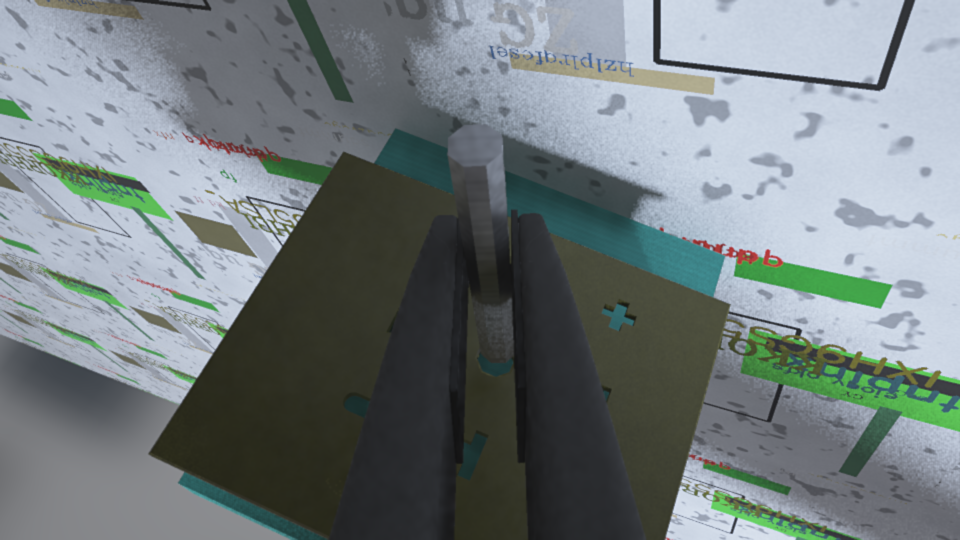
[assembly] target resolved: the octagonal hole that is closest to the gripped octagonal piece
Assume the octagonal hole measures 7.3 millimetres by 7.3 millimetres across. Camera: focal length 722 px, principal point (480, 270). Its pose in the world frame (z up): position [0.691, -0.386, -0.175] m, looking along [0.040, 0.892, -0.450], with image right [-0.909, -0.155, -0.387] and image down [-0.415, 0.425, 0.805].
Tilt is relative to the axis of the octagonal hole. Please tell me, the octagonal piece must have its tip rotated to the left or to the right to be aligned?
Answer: To the left.
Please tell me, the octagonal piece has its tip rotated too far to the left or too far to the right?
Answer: Too far to the right.
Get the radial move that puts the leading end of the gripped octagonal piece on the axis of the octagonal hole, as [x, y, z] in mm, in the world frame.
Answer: [0.0, 0.0, -0.6]
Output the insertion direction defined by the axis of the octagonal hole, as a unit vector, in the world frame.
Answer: [-0.09, 1.00, 0.00]
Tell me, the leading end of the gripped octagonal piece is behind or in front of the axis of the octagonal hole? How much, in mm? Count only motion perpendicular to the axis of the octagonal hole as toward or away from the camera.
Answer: 1 mm in front
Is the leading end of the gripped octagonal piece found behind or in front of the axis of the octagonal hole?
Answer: In front
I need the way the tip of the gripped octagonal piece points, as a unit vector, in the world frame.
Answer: [-0.25, 0.97, 0.01]
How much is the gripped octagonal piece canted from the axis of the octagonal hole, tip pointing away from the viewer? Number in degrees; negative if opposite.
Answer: -2
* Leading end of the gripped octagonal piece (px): (498, 346)
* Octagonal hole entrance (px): (496, 358)
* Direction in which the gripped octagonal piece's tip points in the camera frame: [0.07, 0.52, 0.85]
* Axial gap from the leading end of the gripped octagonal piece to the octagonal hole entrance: 8 mm
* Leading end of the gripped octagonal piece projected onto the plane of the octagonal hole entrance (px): (494, 360)
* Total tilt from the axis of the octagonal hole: 9°
